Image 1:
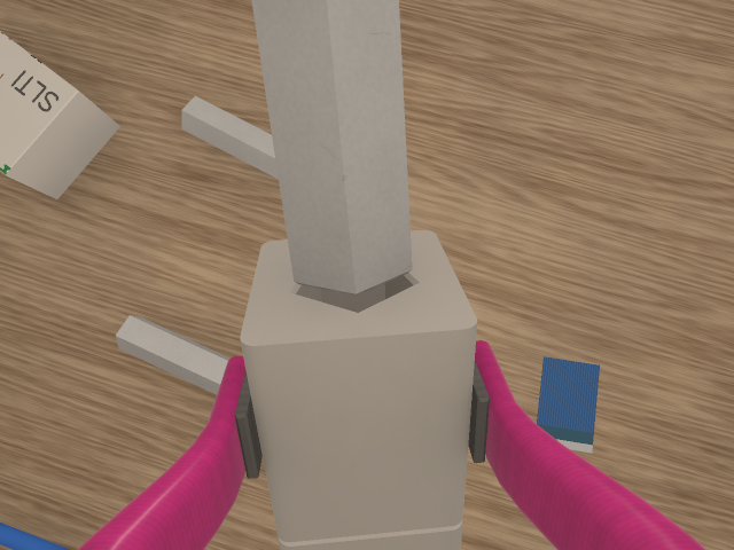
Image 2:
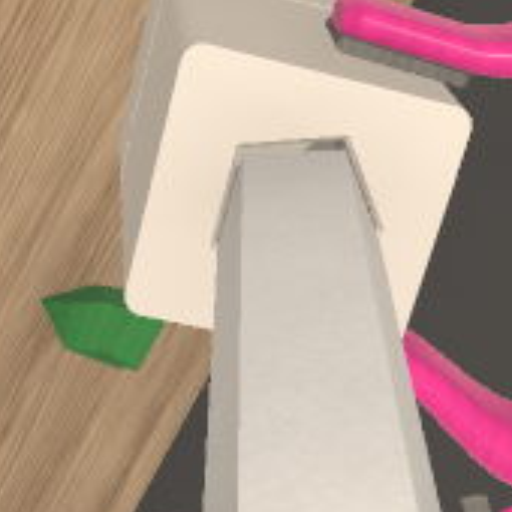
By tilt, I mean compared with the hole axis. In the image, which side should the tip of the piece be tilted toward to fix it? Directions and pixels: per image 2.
Left
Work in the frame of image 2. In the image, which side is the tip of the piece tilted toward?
Right
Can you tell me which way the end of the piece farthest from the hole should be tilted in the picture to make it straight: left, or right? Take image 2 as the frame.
Right
